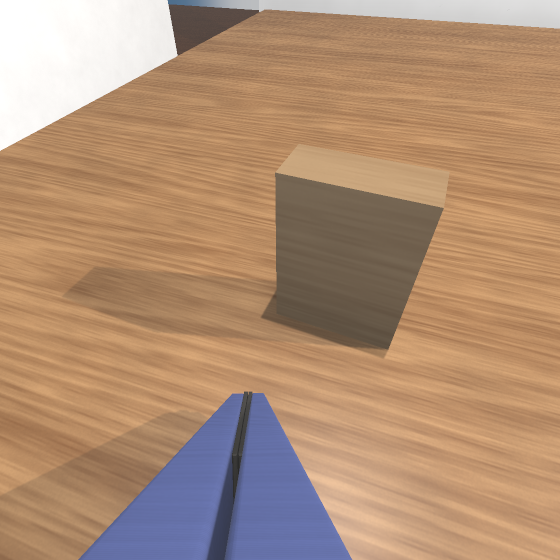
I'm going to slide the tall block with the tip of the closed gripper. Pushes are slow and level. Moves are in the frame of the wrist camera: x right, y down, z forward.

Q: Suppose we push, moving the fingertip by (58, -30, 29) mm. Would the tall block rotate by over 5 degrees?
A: Yes
